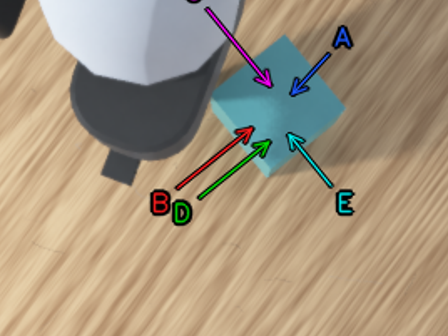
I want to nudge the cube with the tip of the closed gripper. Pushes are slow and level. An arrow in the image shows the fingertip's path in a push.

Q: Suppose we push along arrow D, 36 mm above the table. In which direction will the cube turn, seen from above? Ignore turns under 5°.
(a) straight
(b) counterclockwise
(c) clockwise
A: b

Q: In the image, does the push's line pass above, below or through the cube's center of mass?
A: Below it

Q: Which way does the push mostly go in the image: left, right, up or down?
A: right
